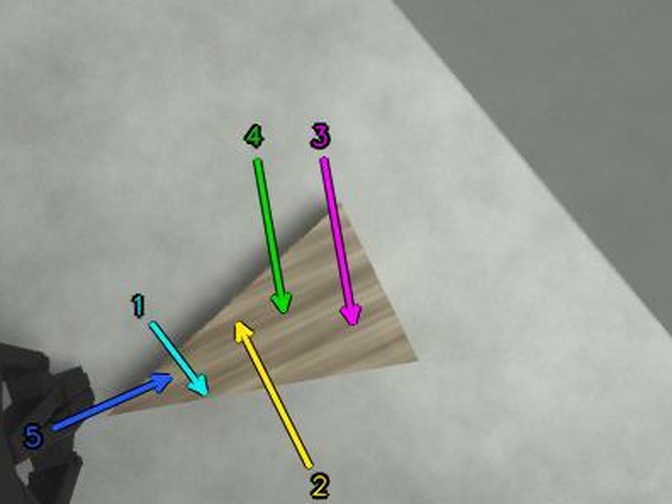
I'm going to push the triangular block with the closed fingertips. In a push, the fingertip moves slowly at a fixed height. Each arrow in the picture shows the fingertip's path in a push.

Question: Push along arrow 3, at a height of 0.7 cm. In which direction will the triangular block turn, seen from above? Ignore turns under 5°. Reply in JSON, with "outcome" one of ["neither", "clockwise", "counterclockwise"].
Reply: {"outcome": "clockwise"}
